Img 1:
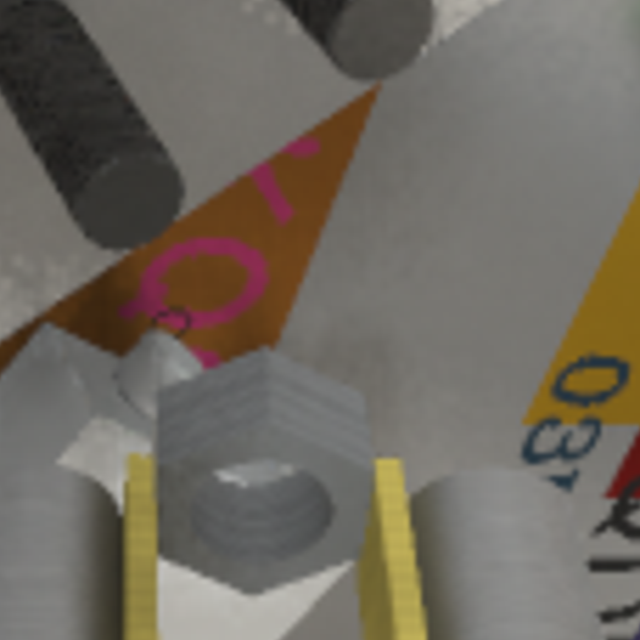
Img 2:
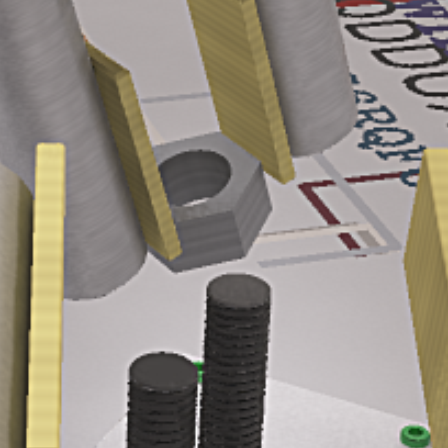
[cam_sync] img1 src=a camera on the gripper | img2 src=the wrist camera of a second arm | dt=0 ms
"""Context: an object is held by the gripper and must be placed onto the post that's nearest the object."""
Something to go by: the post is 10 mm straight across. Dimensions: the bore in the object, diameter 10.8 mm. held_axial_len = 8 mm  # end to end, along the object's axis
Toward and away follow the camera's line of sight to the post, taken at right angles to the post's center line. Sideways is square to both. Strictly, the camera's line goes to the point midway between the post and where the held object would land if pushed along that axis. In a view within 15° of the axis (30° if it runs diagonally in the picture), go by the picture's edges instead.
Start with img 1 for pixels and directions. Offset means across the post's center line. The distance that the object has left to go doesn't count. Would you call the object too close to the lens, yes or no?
No
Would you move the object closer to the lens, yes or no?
Yes
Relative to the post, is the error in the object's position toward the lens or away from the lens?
Away from the lens
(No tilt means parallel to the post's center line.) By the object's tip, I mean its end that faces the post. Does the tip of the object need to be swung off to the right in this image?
No.
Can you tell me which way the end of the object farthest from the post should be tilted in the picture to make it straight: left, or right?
Right
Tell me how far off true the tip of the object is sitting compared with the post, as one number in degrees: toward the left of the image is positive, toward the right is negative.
-19°
